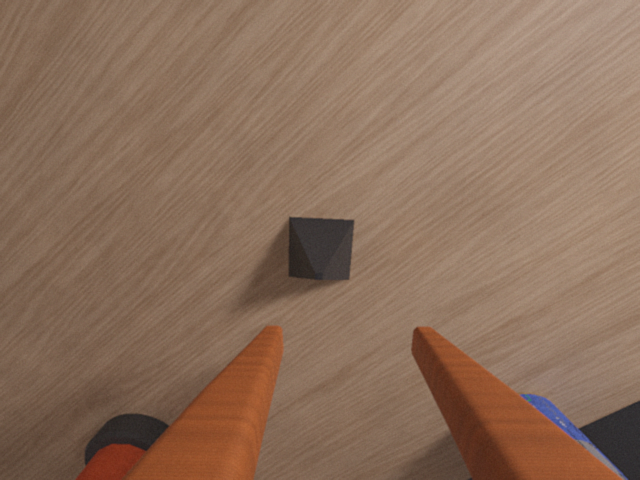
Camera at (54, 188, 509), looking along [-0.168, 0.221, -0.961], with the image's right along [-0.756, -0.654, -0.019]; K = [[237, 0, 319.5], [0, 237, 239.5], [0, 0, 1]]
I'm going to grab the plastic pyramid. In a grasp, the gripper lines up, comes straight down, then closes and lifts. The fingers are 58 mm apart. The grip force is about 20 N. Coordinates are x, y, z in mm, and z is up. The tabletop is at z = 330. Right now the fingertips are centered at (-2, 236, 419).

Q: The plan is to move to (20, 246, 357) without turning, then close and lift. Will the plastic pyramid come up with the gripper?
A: Yes.

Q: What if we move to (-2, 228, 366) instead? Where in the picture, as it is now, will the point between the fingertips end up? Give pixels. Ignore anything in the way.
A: (347, 277)

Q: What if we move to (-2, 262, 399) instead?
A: (311, 345)
